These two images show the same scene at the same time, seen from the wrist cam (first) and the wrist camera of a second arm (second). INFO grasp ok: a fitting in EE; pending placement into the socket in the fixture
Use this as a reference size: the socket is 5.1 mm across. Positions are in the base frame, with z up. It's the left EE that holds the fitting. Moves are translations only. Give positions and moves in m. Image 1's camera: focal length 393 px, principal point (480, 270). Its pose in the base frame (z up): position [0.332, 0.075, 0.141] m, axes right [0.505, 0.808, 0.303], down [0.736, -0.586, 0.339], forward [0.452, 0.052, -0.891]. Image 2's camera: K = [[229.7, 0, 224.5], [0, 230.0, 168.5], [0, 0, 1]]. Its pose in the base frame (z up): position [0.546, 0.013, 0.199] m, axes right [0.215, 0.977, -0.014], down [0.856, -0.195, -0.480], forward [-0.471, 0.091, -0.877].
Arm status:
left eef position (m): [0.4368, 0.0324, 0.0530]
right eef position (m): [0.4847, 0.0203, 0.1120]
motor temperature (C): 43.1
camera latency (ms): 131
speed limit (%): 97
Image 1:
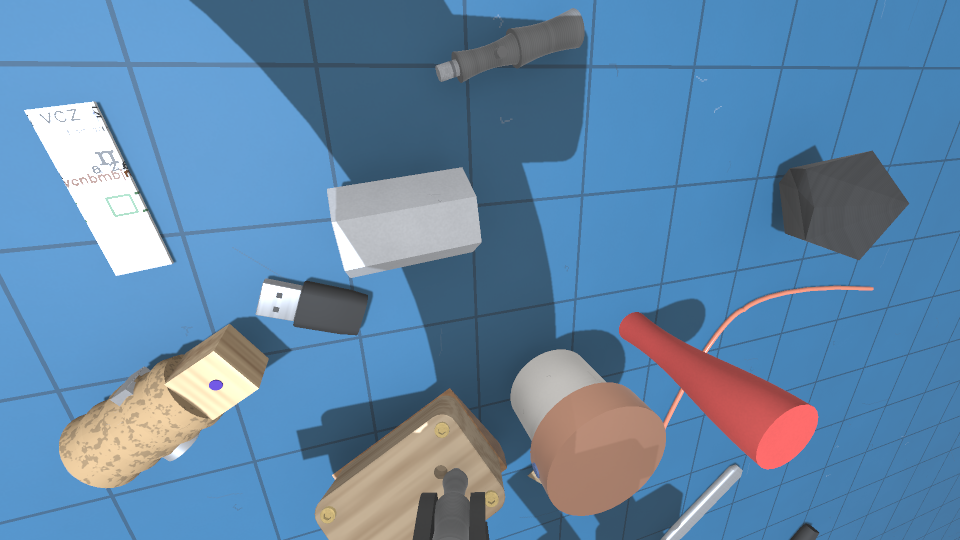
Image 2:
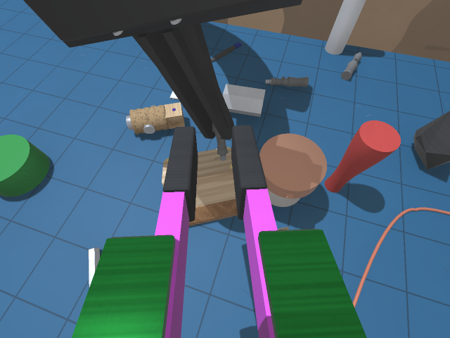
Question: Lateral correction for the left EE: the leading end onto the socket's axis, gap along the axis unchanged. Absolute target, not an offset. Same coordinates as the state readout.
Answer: [0.4334, 0.0283, 0.0511]
